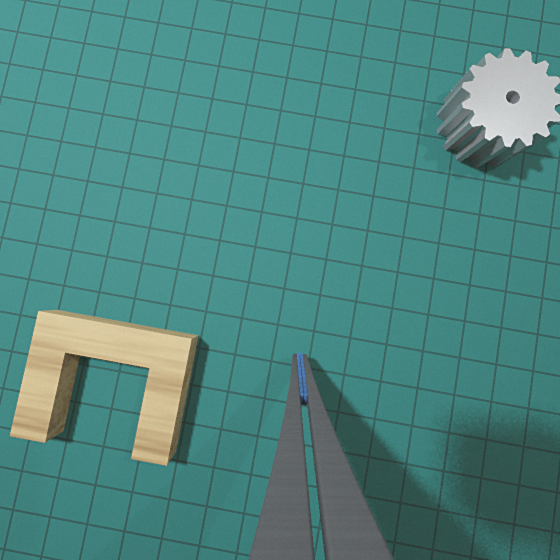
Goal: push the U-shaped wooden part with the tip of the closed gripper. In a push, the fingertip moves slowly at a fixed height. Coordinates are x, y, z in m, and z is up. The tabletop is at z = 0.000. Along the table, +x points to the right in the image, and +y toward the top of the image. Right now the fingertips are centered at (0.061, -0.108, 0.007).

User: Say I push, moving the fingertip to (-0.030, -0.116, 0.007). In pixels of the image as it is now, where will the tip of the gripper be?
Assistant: (121, 372)

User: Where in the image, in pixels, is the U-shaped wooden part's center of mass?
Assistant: (111, 372)

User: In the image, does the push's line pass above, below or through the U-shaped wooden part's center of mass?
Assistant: Through it

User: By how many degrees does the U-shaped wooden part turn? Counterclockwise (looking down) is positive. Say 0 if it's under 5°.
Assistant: 0

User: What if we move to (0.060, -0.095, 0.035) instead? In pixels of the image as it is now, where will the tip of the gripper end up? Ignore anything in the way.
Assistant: (302, 340)

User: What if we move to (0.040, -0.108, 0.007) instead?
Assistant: (259, 357)
